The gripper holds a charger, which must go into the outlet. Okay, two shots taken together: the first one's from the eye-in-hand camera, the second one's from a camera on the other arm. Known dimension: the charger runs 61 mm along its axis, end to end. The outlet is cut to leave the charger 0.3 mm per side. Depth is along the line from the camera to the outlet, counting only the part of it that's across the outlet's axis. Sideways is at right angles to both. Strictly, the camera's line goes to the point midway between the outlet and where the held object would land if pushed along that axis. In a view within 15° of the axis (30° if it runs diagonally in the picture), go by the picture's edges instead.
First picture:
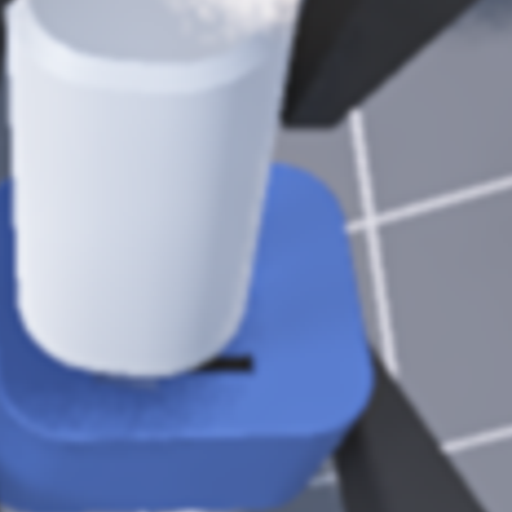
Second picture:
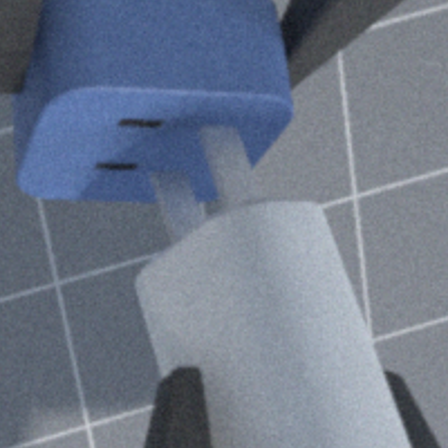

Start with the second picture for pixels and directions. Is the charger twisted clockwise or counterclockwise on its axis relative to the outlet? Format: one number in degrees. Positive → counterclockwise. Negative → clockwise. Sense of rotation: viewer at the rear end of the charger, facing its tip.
-15

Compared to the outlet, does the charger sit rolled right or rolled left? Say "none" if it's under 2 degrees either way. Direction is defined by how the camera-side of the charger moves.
Right

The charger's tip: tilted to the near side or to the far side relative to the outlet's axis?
Near side

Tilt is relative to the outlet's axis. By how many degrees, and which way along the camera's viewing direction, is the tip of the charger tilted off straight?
4° toward the camera

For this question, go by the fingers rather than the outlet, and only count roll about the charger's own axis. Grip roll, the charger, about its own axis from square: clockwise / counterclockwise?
Clockwise

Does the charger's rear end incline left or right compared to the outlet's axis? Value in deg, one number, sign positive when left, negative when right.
-10

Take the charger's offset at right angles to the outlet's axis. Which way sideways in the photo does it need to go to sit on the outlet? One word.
left

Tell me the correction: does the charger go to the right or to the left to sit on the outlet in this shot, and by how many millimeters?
To the left, 9.4 millimeters
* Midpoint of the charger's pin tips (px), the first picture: (135,327)
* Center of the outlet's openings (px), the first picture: (212,310)
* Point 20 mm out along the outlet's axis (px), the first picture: (267,202)
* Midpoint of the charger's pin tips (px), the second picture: (191,150)
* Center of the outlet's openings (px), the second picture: (128,145)
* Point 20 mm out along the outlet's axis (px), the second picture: (139,259)
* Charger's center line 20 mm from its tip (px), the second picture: (229,265)
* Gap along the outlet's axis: 2.3 mm
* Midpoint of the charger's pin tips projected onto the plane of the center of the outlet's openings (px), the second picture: (189,137)
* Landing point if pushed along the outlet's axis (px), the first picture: (130,338)
